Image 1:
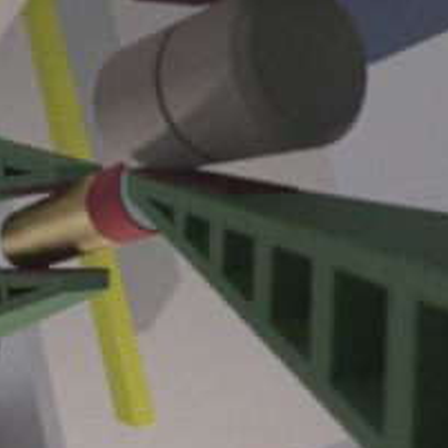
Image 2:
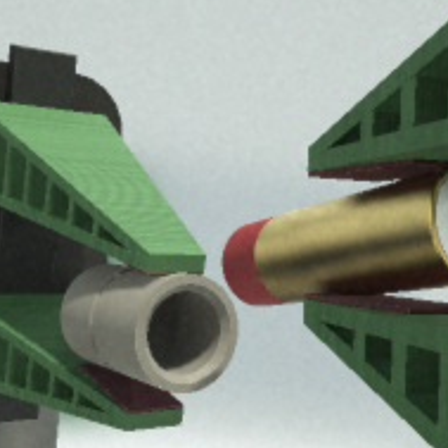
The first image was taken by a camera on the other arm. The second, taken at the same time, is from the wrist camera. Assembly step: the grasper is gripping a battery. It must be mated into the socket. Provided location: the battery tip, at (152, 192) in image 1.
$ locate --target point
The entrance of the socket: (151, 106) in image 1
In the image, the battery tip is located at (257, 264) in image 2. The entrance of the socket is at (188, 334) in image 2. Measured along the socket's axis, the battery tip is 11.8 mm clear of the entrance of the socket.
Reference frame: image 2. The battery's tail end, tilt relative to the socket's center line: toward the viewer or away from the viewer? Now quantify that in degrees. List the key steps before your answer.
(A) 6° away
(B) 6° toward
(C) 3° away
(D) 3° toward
Tip at (257, 264)
30 mm back along its center line: (368, 243)
If it were straight, that would be at (381, 276)
The difference has a component of 15.7 px toward the viewer
At about 5.31 px/mm, that's 15.7 / 5.31 = 3.0 mm
Its tail end leans asin(3.0 / 30) = 6° that way, so its tip points away from the viewer
=> B

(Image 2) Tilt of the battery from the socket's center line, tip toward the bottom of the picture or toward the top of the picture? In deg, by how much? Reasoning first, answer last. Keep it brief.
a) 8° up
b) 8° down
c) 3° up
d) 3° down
Tip at (257, 264)
30 mm back along its center line: (368, 243)
If it were straight, that would be at (381, 276)
The difference has a component of 30.1 px toward the top of the picture
At about 7.22 px/mm, that's 30.1 / 7.22 = 4.2 mm
Its tail end leans asin(4.2 / 30) = 8° that way, so its tip points toward the bottom of the picture
=> b

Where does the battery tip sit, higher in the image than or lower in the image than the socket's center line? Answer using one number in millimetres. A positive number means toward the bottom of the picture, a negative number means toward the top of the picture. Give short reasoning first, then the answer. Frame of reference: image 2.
Tip at (257, 264), socket at (188, 334)
Gap along the axis ≈ 11.8 mm
Pushed straight in, it lands at (220, 261)
Its miss has a component of 77.2 px toward the top of the picture
Scale that way ≈ 5.57 px/mm
Offset = 77.2 / 5.57 = 13.9 mm
=> -13.9

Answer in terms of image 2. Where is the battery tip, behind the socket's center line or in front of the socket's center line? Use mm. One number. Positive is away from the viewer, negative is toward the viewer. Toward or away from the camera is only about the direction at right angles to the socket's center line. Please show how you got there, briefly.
Image 2: tip at (257, 264), socket at (188, 334)
Image 1: tip at (152, 192), socket at (151, 106)
Let g be the gap along the axis, d the offset away from image 2's camera, and s the offset downward in image 2
s ≈ -13.9 mm
In image 2 it looks 8.5 mm out along the axis: 0.52 g + 0.85 d + 0.08 s = 8.5
In image 1 it looks 4.5 mm out along the axis: 0.55 g - 0.83 d - 0.1 s = 4.5
Solving: g = 11.8 mm, d = 4.1 mm
=> 4.1
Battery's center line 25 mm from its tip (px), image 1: (81, 219)
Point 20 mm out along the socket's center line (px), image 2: (252, 350)
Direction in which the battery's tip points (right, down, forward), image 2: [-0.50, 0.10, 0.86]
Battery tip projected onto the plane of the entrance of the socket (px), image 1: (190, 188)
